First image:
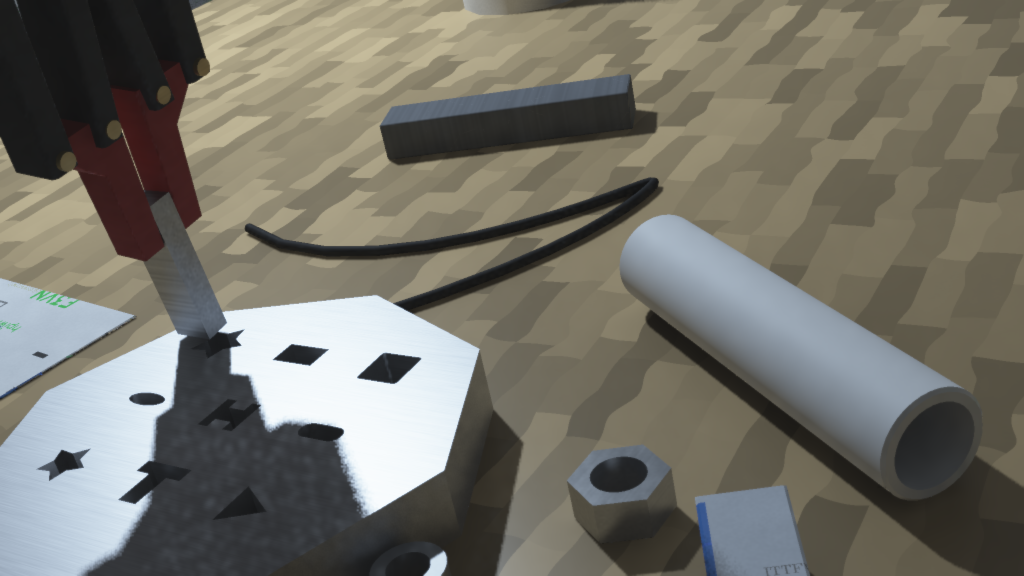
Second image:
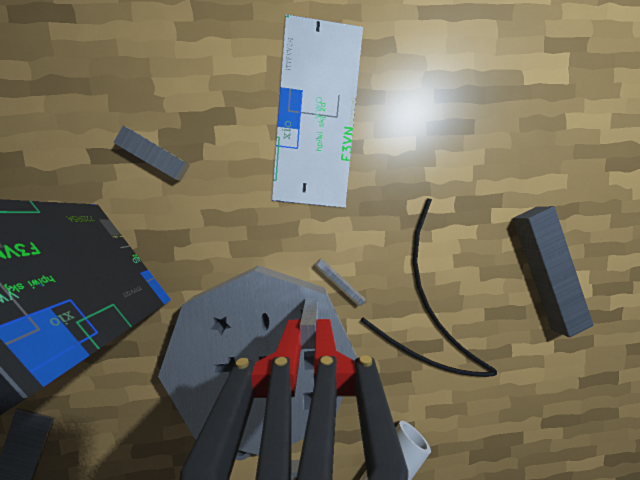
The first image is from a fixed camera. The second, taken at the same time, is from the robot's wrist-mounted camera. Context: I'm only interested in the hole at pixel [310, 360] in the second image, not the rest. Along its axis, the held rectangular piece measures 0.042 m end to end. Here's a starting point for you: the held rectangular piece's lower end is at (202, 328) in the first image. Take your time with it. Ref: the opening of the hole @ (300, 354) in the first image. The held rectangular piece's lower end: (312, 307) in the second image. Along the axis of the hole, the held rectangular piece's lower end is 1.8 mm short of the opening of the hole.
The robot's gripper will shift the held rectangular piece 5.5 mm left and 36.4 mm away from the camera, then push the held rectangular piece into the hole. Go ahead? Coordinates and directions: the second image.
Not yet. Swing the held rectangular piece's back end 6 degrees right, pivoting on its tip. Then make that move, and push it straight in.
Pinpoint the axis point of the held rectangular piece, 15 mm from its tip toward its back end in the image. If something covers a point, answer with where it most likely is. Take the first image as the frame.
(181, 283)
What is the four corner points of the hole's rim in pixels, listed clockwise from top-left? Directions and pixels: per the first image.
(271, 360), (291, 343), (329, 349), (310, 366)
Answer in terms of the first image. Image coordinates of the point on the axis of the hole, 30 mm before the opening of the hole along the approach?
(268, 251)
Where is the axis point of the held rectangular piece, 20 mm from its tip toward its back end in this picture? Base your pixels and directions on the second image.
(310, 319)
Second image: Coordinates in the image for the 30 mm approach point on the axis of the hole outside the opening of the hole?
(313, 389)
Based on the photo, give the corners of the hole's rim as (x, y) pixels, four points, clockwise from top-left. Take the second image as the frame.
(303, 351), (316, 350), (316, 368), (304, 370)
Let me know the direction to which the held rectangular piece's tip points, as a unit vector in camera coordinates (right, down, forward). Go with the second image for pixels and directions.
[0.01, -0.10, 1.00]
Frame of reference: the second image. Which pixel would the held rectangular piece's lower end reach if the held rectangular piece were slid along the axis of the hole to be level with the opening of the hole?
(311, 306)
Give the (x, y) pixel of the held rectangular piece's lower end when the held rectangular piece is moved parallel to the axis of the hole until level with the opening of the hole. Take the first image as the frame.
(204, 334)
